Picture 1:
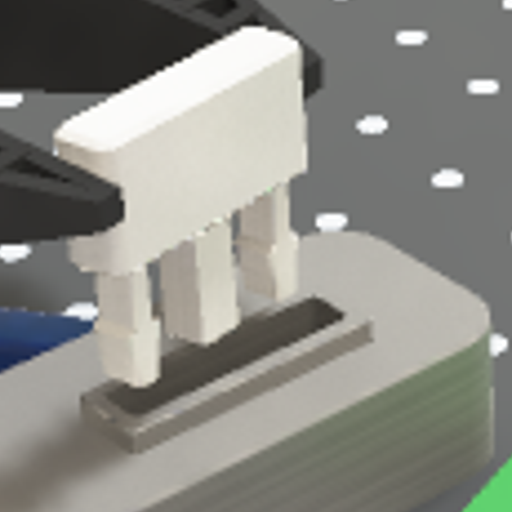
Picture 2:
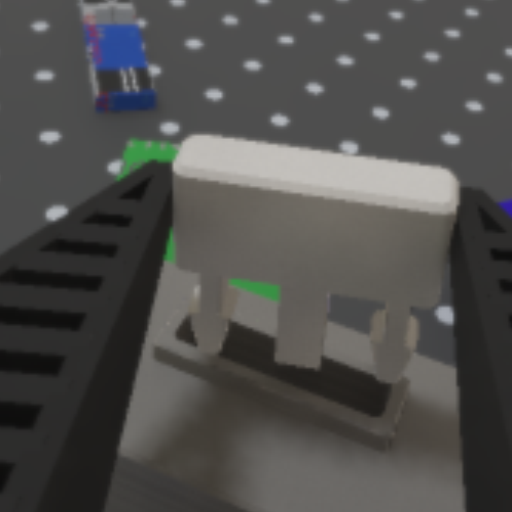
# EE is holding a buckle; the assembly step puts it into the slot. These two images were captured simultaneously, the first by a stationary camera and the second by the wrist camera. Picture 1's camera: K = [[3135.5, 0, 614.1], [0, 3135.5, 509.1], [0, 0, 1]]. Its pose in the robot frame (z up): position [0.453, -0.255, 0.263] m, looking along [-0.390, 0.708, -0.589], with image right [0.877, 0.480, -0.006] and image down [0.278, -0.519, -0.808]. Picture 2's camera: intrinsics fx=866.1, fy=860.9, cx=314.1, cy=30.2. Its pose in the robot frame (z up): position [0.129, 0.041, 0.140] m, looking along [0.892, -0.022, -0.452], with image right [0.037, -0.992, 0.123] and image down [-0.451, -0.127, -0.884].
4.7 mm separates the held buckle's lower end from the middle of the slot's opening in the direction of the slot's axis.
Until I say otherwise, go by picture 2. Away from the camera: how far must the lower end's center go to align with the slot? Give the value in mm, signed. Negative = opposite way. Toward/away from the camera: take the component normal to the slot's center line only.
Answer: 1.8
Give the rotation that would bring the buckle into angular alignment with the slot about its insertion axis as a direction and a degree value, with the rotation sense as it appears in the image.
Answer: clockwise 13 deg
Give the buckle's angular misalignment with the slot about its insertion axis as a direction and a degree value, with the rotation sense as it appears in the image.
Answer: anticlockwise 13 deg
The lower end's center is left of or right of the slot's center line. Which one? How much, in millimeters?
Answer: Right, 2.7 mm
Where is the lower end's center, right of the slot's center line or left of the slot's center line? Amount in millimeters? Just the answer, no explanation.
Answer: Right, 2.7 mm
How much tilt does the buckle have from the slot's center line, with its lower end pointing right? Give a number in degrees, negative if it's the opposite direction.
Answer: 3
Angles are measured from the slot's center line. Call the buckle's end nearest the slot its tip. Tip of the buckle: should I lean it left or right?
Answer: Left.
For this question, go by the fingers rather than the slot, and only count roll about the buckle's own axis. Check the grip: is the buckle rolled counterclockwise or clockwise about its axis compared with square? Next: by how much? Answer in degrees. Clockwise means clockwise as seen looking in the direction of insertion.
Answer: Clockwise, 5 degrees
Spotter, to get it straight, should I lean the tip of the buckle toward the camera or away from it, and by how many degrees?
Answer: Toward the camera, 2°
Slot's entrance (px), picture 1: (227, 355)
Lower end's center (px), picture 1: (202, 331)
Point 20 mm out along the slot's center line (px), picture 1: (216, 229)
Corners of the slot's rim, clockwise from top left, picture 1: (100, 395), (314, 294), (350, 316), (135, 419)
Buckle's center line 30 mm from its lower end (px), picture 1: (184, 131)
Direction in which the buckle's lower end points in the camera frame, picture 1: [0.01, 0.84, 0.54]
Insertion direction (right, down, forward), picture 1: [0.01, 0.81, 0.59]
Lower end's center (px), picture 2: (300, 350)
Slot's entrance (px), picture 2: (281, 359)
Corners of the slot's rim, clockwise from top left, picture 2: (193, 305), (394, 383), (381, 420), (171, 337)
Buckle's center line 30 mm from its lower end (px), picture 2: (312, 207)
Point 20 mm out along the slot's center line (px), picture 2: (295, 268)
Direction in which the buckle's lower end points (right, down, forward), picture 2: [-0.07, 0.87, 0.48]
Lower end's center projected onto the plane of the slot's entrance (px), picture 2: (296, 371)
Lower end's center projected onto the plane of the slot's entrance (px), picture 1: (205, 360)
